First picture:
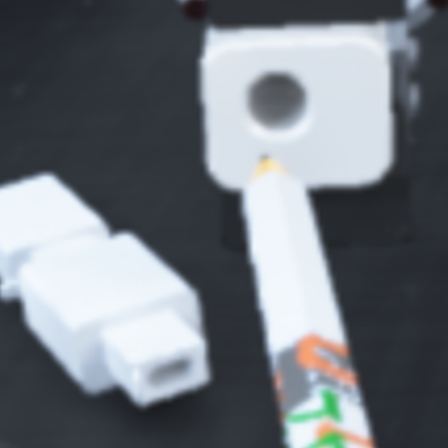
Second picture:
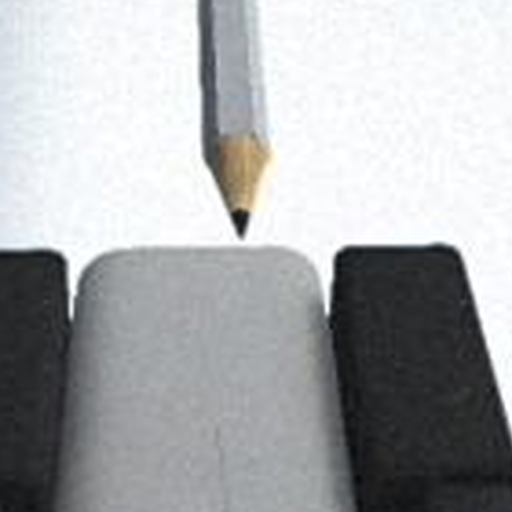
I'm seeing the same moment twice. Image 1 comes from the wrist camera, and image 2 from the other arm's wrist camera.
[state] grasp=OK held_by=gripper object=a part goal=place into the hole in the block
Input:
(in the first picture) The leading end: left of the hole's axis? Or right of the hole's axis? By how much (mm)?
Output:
Left, 1.2 mm

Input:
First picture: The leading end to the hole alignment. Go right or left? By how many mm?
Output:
Right, 1.2 mm

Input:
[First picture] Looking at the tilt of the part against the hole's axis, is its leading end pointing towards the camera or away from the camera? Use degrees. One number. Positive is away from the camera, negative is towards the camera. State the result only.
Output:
0

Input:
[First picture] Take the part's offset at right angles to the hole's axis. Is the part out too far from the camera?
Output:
No

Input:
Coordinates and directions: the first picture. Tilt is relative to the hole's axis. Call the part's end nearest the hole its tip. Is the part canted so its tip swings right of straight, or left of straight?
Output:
Left
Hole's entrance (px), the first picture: (277, 105)
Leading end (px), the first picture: (265, 157)
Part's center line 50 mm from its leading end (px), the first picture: (312, 370)
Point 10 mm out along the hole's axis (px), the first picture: (276, 136)
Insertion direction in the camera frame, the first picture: [-0.03, -0.31, 0.95]
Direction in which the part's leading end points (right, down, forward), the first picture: [-0.14, -0.31, 0.94]
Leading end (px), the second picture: (241, 239)
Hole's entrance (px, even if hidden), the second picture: (218, 389)
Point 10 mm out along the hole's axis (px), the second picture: (215, 315)
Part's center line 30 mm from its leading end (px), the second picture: (230, 60)
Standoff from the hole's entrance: 23.2 mm
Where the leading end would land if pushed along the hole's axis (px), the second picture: (252, 398)
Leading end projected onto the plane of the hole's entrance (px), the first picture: (269, 85)

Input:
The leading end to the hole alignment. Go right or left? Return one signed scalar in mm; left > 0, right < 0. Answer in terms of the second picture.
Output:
+2.7

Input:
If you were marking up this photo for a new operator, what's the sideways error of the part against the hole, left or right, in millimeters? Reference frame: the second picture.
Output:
Right, 2.7 mm
